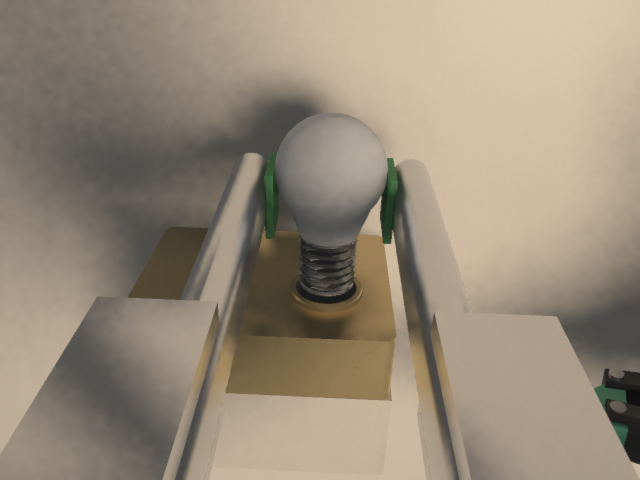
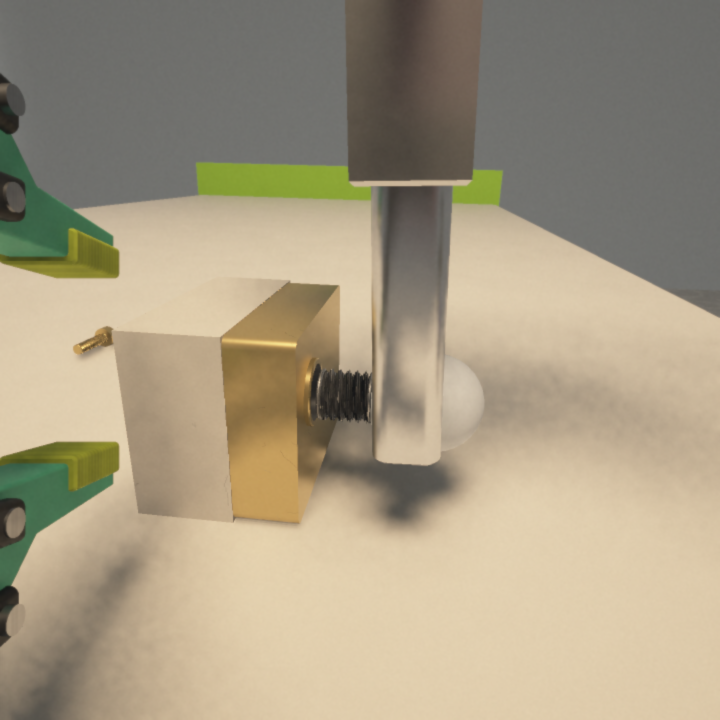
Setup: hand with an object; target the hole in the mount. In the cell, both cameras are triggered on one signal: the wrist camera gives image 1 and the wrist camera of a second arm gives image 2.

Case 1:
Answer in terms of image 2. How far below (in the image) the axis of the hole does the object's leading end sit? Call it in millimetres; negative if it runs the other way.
+0.5
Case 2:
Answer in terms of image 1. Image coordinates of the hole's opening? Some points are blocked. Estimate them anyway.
(326, 286)
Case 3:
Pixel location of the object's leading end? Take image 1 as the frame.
(326, 281)
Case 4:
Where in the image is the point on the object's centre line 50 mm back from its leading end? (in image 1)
(333, 119)
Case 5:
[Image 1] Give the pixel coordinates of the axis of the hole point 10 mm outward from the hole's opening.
(327, 257)
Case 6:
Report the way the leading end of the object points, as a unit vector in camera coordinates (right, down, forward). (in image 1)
[-0.03, 0.87, 0.48]
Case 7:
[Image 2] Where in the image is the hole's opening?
(316, 392)
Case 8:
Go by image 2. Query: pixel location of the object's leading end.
(320, 393)
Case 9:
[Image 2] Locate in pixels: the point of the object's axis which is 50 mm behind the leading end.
(479, 405)
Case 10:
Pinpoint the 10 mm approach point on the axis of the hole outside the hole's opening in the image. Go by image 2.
(347, 394)
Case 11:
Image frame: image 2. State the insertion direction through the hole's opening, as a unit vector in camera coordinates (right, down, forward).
[-0.99, -0.07, 0.10]
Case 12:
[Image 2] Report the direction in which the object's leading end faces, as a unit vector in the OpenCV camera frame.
[-0.99, -0.06, 0.11]
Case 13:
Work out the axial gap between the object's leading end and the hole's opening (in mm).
1.2 mm
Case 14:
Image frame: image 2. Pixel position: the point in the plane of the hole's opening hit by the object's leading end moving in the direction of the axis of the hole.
(316, 393)
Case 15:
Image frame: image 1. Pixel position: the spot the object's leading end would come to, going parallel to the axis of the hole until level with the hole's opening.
(326, 285)
